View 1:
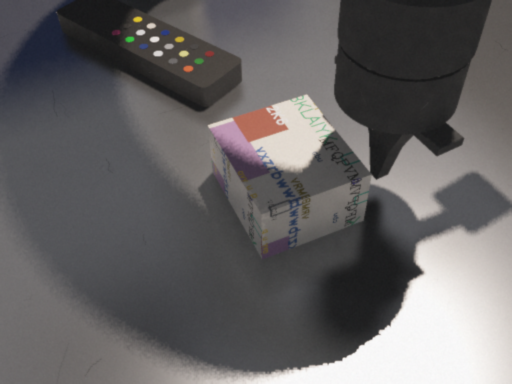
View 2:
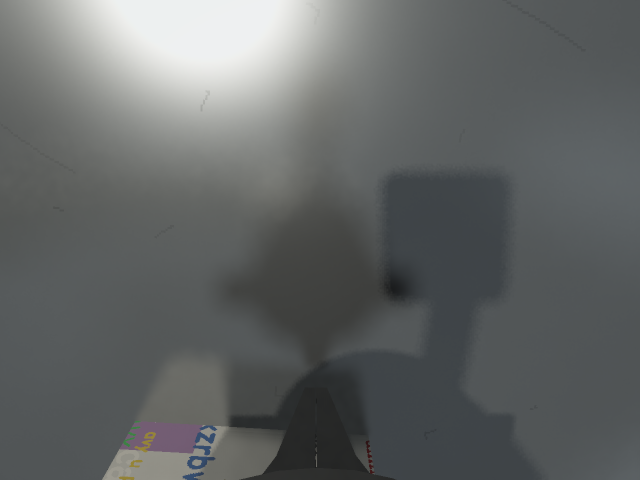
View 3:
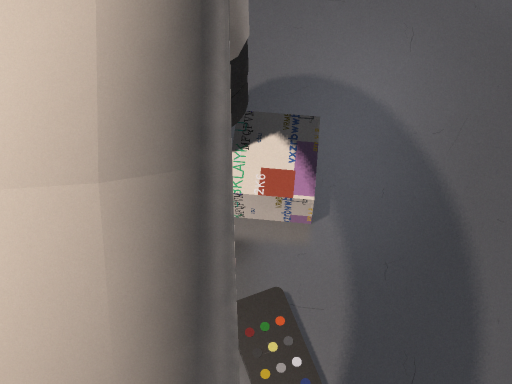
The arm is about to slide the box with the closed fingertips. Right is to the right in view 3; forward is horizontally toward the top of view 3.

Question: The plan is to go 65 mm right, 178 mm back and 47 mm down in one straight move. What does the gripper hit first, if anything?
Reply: The box
